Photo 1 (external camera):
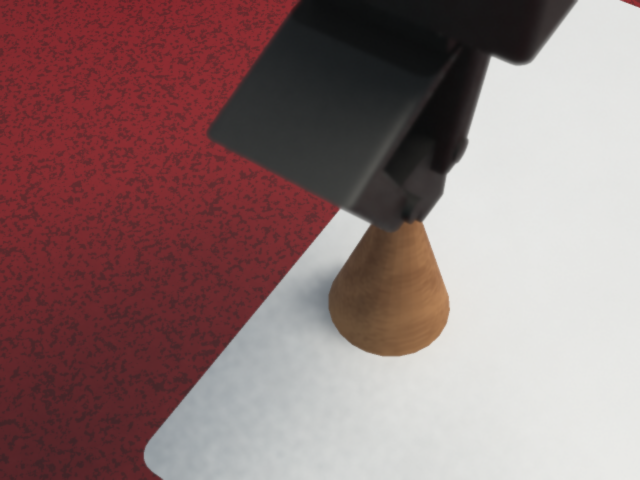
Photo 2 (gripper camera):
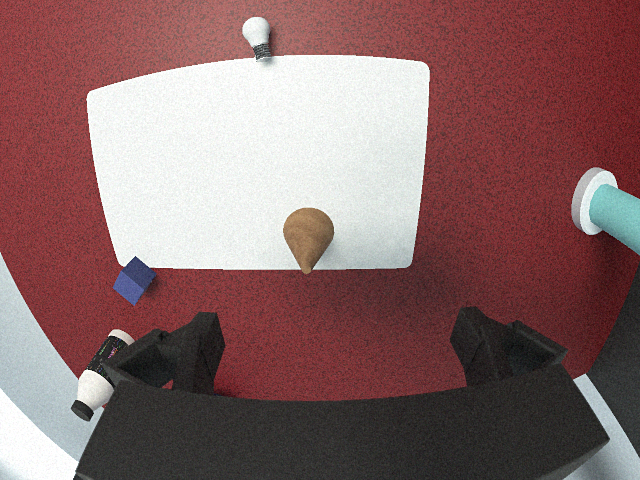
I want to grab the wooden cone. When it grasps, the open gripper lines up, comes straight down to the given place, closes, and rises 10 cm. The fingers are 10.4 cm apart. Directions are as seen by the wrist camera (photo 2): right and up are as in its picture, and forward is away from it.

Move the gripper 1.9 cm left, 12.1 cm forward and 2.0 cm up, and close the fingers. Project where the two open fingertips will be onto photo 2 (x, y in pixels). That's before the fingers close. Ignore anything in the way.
[245, 262] and [370, 262]

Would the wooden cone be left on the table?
No
